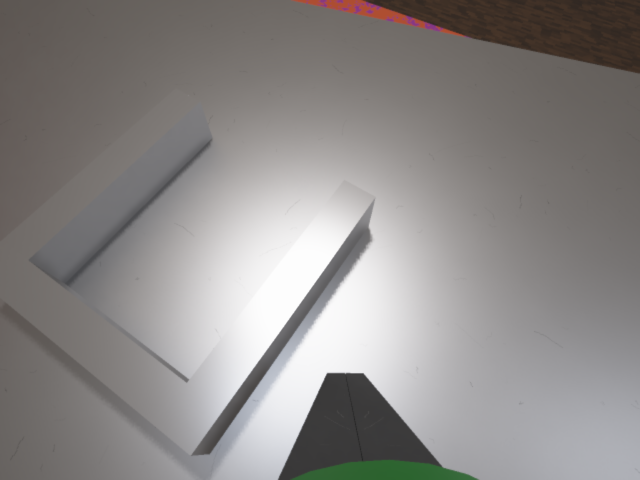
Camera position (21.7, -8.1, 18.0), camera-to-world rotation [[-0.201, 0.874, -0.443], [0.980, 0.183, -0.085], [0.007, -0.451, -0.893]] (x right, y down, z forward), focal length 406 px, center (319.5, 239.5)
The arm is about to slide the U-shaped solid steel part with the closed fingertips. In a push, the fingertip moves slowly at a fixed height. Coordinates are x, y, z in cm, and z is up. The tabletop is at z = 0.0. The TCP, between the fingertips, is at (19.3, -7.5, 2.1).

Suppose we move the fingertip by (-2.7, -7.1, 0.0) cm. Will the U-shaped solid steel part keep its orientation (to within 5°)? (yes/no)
yes
